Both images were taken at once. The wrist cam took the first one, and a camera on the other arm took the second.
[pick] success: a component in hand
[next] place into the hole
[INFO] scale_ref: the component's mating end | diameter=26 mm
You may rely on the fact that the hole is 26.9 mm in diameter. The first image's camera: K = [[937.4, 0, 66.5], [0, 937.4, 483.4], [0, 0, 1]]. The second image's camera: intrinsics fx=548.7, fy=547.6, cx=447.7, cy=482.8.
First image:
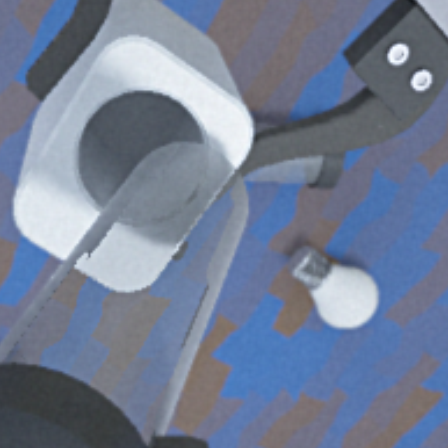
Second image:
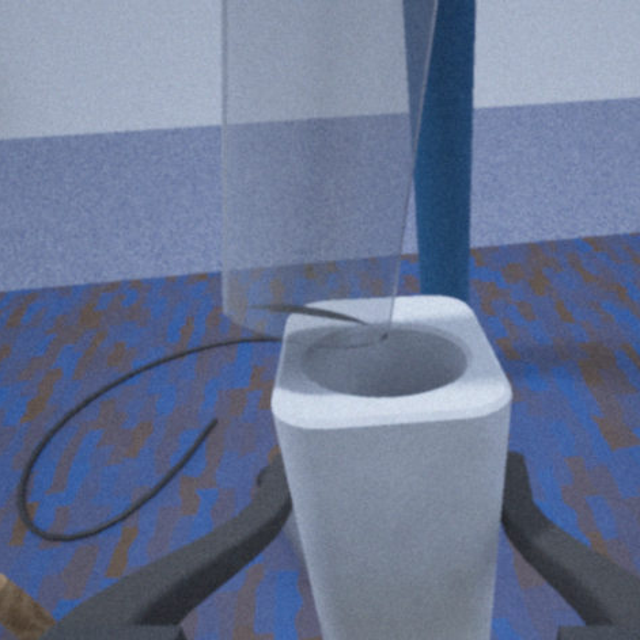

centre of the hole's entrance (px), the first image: x=141, y=159
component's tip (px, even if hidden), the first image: x=186, y=204
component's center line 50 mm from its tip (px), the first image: x=132, y=300
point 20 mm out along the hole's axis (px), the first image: x=143, y=189
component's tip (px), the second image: x=309, y=324
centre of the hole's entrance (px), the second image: x=387, y=355
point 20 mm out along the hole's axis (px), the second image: x=379, y=229
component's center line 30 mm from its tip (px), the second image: x=325, y=104
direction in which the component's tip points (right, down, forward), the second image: [-0.19, 0.85, 0.48]
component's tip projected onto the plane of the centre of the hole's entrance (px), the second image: x=314, y=356
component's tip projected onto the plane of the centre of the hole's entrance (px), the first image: x=184, y=195

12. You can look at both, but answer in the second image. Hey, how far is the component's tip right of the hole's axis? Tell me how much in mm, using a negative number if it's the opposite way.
-12.2

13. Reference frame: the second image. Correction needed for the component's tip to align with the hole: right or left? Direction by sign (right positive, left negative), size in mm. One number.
+12.2

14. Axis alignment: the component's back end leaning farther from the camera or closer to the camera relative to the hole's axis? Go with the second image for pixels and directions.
farther

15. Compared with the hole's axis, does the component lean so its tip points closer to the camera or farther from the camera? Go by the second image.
closer

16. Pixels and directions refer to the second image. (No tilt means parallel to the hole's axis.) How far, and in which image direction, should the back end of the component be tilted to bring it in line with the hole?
12° to the left
